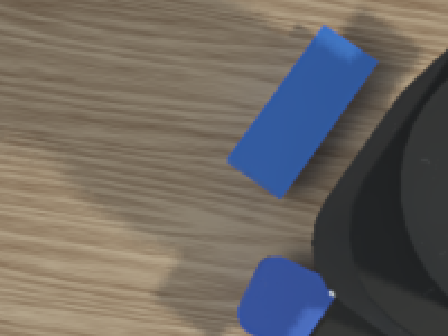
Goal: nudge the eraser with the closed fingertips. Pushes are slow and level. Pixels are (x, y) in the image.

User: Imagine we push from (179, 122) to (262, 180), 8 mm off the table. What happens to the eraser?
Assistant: It slides, and turns counterclockwise by about 35° (seen from above).
